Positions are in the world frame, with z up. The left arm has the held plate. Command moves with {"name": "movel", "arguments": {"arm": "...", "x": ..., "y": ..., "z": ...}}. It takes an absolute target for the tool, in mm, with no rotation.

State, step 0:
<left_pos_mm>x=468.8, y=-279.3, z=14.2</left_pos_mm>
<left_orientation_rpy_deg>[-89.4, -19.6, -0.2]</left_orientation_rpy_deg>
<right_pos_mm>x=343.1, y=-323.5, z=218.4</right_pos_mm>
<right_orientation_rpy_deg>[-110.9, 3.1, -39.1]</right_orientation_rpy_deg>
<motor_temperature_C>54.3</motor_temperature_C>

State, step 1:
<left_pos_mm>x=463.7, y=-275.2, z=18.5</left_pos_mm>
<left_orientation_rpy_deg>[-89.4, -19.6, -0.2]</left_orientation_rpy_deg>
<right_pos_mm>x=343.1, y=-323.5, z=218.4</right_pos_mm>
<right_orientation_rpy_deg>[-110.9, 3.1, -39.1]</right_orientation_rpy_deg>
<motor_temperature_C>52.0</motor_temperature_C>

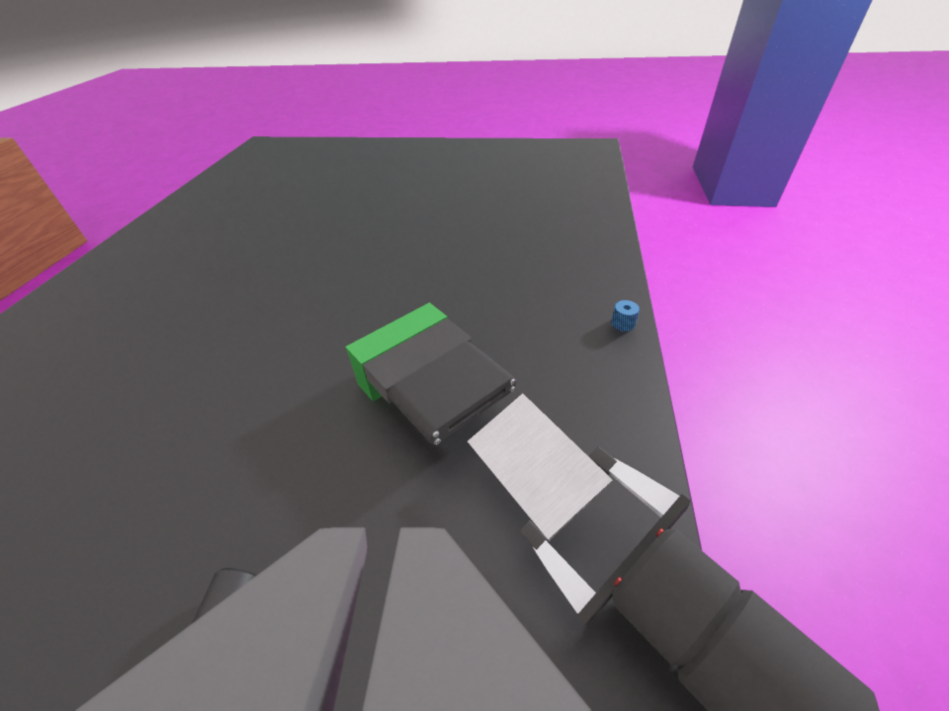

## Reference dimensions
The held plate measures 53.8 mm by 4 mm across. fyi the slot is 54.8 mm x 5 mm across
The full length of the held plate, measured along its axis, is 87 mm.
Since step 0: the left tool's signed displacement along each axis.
x=-5.1, y=4.1, z=4.3
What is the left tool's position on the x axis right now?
463.7
